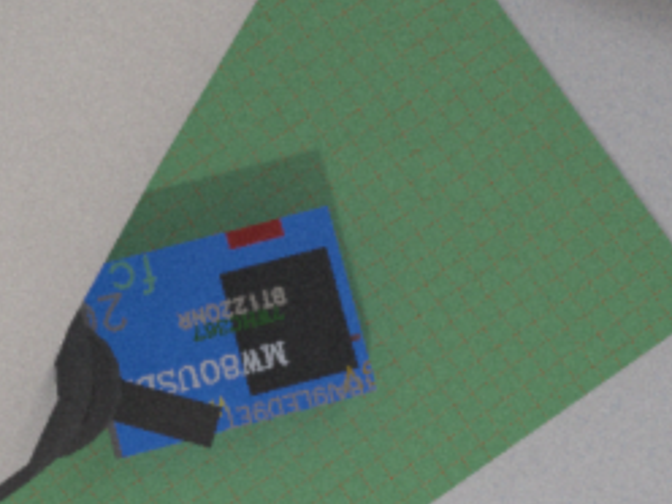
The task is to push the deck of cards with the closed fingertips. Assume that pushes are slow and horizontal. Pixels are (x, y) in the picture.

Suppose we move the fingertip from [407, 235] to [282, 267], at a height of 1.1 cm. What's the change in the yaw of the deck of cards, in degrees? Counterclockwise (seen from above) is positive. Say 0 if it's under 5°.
12
